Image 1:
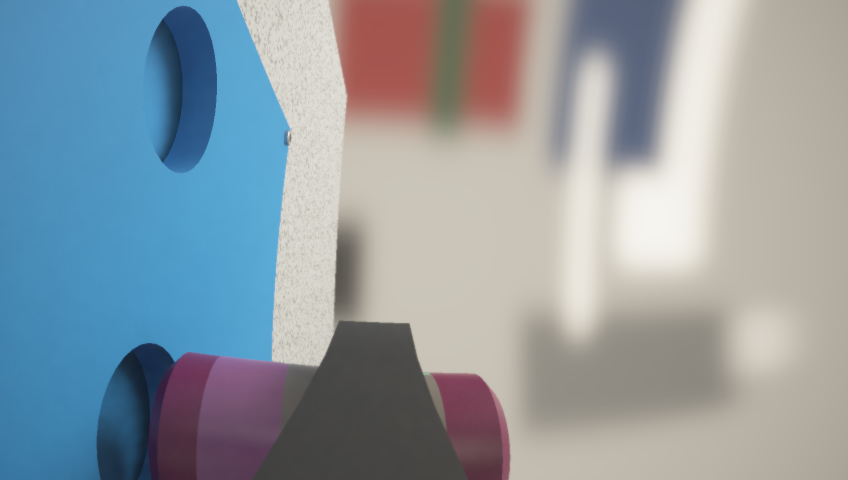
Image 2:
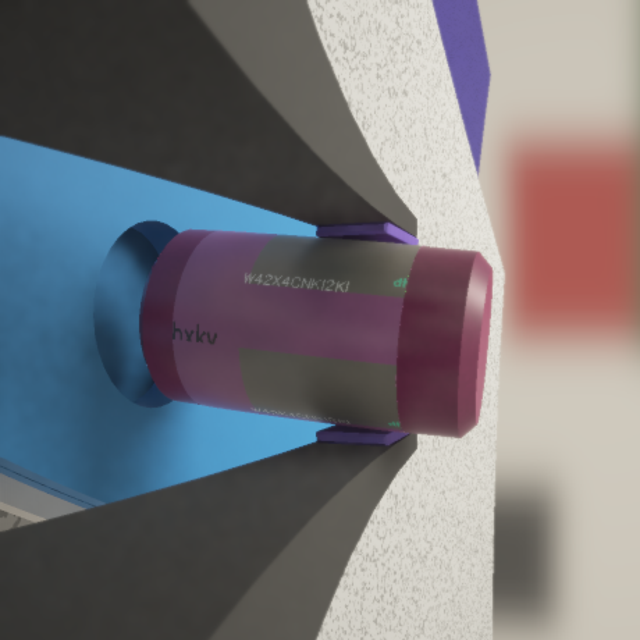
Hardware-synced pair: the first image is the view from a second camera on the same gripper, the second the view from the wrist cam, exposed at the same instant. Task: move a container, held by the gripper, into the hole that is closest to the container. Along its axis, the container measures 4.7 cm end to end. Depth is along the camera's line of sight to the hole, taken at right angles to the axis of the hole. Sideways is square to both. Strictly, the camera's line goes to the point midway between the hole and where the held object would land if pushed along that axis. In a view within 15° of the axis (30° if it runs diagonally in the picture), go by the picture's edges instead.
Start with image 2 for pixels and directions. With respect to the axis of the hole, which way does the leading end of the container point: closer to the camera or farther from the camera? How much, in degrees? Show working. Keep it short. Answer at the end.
If it were straight, the container would be seen about 52° from end-on
It's seen about 58° from end-on
Its tail end leans 58 - 52 = 6° farther from the camera, so its leading end points closer to the camera
Answer: Closer, 6 degrees
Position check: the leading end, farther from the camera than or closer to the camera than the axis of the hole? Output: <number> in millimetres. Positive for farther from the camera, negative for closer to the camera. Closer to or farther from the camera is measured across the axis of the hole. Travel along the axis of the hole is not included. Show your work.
Image 2: leading end at (178, 314), hole at (155, 314)
Image 1: leading end at (173, 433), hole at (149, 435)
Let g be the gap along the axis, d the offset away from image 2's camera, and s the offset downward in image 2
s ≈ 0.1 mm
In image 2 it looks 3.6 mm out along the axis: 0.76 g + 0.65 d = 3.6
In image 1 it looks -0.9 mm across the axis (down is positive): -0.73 d + 0.68 s = -0.9
Solving: g = 3.6 mm, d = 1.3 mm
Answer: 1.3
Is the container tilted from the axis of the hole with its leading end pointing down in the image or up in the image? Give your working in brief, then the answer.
Leading end at (178, 314)
30 mm back along its center line: (361, 333)
If it were straight, that would be at (355, 311)
The difference has a component of 22.5 px down in the image
At about 7.43 px/mm, that's 22.5 / 7.43 = 3.0 mm
Its tail end leans asin(3.0 / 30) = 6° that way, so its leading end points up in the image
Answer: Up
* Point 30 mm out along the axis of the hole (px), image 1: (347, 460)
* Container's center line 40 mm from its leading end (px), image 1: (437, 453)
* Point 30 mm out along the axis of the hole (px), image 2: (326, 311)
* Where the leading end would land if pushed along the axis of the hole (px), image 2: (161, 314)
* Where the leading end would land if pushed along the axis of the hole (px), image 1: (152, 429)
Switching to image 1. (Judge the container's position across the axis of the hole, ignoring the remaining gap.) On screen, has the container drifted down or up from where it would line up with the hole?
Up
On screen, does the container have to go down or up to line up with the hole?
Down
